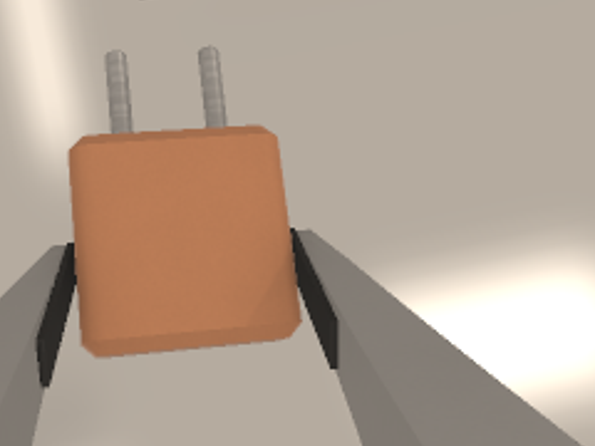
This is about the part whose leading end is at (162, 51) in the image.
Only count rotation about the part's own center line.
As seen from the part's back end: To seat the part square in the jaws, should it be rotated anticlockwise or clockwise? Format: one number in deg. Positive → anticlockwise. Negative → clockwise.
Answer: 7
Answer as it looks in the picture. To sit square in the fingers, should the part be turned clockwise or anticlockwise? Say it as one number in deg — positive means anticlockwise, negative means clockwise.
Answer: 7
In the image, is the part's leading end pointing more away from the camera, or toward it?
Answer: Away
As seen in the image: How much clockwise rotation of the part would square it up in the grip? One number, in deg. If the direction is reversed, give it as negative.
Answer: -7
